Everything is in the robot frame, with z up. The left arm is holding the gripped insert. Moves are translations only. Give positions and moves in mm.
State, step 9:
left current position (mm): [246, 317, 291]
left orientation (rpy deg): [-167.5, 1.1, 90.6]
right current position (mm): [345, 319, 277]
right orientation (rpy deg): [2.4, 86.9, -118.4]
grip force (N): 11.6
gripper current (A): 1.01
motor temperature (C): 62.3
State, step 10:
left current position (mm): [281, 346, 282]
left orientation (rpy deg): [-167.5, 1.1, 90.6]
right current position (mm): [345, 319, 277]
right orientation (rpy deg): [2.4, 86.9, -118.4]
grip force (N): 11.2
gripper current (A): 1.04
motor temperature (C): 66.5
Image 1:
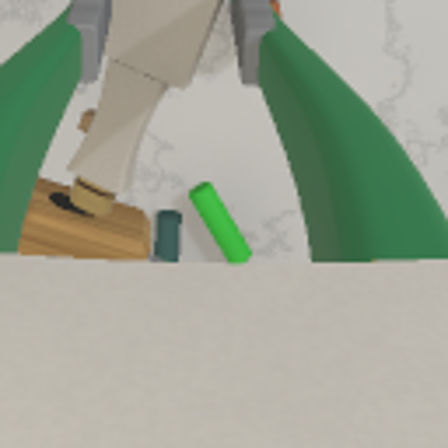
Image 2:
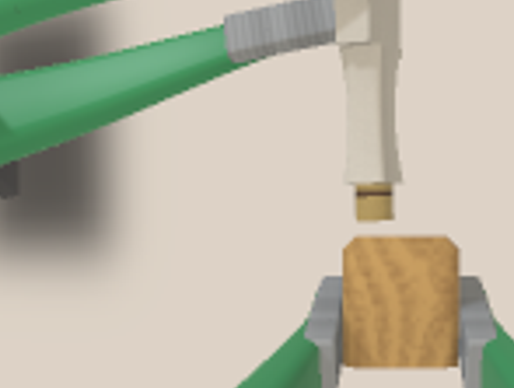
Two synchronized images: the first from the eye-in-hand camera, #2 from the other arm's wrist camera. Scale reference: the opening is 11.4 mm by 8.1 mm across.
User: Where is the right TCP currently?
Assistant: [345, 319, 277]

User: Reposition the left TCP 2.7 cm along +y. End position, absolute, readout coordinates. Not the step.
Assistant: [281, 373, 282]
